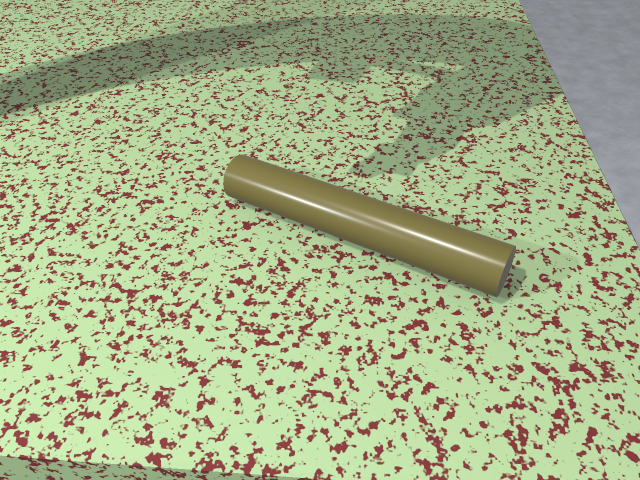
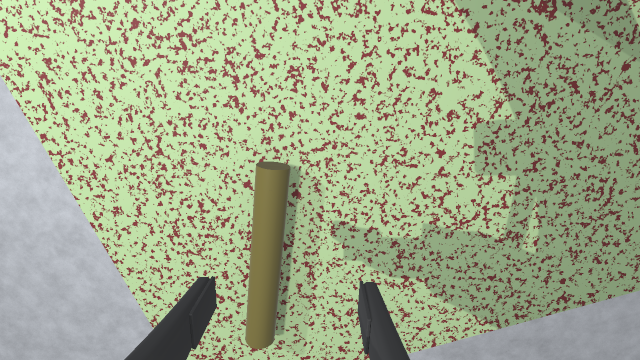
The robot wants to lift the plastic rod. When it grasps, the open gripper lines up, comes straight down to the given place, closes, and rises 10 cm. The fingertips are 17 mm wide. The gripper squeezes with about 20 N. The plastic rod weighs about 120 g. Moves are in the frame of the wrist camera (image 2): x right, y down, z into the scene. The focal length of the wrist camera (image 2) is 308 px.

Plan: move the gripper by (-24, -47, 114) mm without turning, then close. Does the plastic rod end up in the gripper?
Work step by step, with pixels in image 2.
Open fingertips: (232, 189) and (313, 191)
Their height above the table: 27 mm
Way in: clear.
The fingers overlap it by 4 mm from their tips.
They meet a corner or a slope.
That's too steep for friction to hold.
Answer: No.

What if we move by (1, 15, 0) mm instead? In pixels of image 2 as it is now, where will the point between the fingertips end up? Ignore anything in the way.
(288, 323)

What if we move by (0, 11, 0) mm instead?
(287, 316)
